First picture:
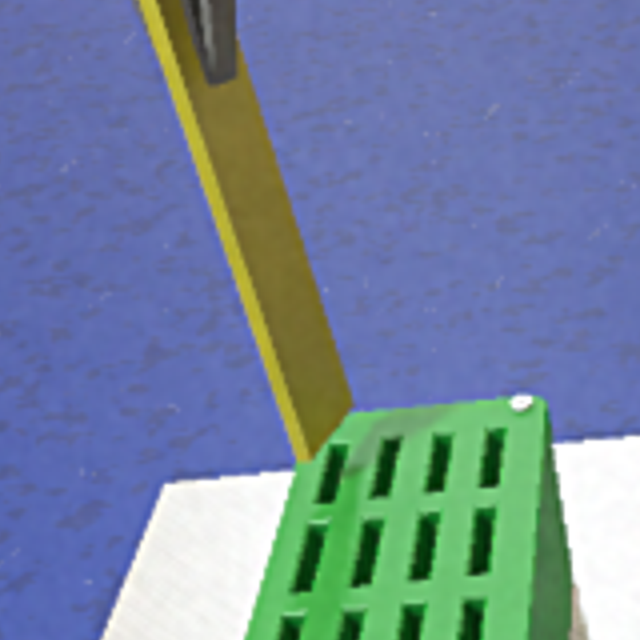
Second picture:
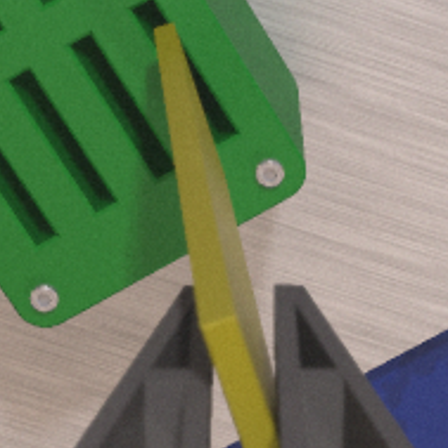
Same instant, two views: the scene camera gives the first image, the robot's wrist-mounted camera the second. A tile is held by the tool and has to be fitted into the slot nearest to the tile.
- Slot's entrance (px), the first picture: (332, 471)
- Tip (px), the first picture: (327, 433)
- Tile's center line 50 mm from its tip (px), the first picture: (250, 202)
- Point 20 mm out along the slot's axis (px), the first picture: (312, 384)
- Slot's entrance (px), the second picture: (184, 73)
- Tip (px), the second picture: (189, 101)
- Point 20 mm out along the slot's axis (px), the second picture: (178, 115)
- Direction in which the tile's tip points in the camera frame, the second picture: [-0.10, -0.23, 0.97]
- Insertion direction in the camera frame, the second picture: [0.00, -0.24, 0.97]
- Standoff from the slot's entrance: 7.5 mm
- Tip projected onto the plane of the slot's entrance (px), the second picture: (191, 85)
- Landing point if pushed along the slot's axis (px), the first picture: (334, 465)

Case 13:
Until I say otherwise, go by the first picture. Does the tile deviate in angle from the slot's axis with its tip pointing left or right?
Right

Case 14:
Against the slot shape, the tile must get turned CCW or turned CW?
CCW

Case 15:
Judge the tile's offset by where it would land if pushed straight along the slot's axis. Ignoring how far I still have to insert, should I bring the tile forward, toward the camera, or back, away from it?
I should bring it forward.

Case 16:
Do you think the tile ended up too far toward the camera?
No

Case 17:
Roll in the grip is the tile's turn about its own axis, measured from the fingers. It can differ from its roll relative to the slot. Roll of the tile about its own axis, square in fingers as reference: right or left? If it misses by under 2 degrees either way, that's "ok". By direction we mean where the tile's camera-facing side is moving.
Right

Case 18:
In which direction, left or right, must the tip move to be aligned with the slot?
Left

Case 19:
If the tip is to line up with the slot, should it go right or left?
Left

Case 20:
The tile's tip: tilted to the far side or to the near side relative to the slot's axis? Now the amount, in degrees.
Near side, 3.6 degrees

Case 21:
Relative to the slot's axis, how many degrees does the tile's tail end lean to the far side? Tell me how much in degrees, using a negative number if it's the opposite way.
+3.6
